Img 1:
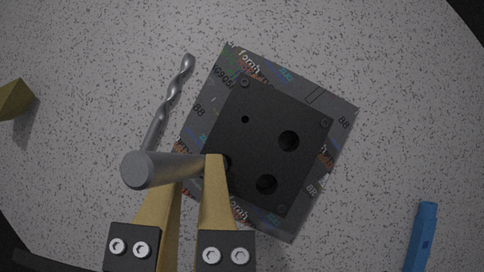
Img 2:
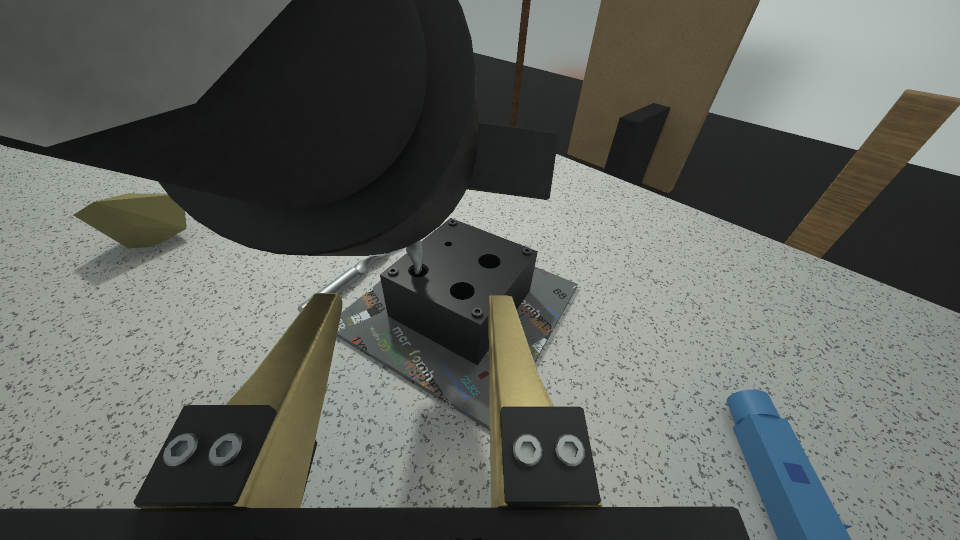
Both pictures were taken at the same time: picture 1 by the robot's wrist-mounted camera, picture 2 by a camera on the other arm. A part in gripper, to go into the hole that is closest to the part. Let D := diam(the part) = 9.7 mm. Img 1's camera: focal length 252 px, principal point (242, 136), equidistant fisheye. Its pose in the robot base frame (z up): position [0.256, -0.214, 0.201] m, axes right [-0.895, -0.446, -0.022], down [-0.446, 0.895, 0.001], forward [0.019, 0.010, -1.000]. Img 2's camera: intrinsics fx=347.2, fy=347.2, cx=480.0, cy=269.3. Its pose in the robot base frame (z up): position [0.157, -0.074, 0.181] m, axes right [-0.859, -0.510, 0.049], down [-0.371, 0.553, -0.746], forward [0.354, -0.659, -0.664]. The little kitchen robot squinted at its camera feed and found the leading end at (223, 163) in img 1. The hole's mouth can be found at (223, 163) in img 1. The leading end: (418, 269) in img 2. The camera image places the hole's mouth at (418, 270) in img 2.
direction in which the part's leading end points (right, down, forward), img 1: [0.13, 0.09, 0.99]
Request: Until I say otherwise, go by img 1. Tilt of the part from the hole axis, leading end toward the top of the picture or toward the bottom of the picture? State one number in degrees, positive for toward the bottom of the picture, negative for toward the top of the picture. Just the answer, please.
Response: 5
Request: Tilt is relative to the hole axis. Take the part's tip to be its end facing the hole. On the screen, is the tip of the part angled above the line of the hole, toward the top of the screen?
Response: No
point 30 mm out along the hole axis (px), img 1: (217, 169)
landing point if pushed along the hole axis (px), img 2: (418, 270)
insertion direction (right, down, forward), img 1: [0.02, 0.00, 1.00]
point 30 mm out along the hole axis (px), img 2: (414, 228)
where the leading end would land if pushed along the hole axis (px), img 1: (223, 163)
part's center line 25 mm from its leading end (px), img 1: (213, 164)
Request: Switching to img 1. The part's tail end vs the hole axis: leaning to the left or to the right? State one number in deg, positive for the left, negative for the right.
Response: 6
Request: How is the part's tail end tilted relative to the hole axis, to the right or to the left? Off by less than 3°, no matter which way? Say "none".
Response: left
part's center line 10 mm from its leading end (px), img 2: (415, 255)
